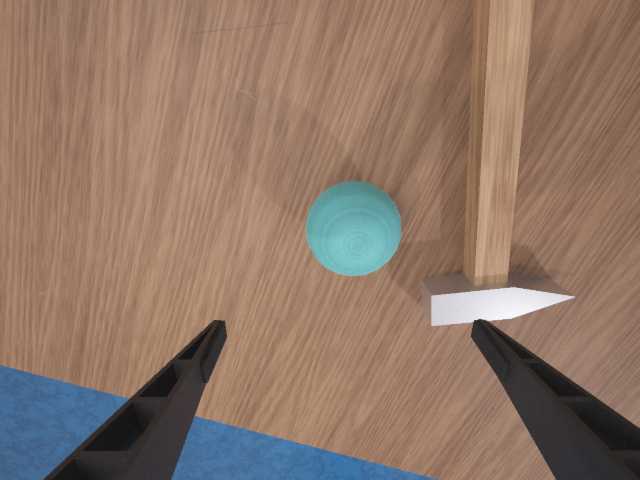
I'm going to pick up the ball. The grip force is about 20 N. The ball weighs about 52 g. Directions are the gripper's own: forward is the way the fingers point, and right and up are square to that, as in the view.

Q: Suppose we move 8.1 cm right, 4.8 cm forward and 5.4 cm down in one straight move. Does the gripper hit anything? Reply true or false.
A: false

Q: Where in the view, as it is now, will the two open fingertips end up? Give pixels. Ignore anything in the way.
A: (398, 353) and (561, 353)

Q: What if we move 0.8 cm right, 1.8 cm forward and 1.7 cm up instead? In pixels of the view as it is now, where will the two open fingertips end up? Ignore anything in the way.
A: (252, 267) and (477, 266)

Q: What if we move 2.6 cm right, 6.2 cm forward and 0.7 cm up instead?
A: (302, 248) and (472, 247)

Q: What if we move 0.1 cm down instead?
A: (226, 331) and (471, 330)

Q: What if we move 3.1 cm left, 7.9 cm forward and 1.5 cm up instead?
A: (207, 225) and (366, 224)

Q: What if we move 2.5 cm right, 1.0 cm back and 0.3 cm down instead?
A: (288, 353) and (552, 352)

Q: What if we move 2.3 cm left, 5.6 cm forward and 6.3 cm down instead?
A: (226, 357) and (378, 357)

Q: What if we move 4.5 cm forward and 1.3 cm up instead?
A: (248, 250) and (437, 249)

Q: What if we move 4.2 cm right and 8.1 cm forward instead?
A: (329, 247) and (483, 246)
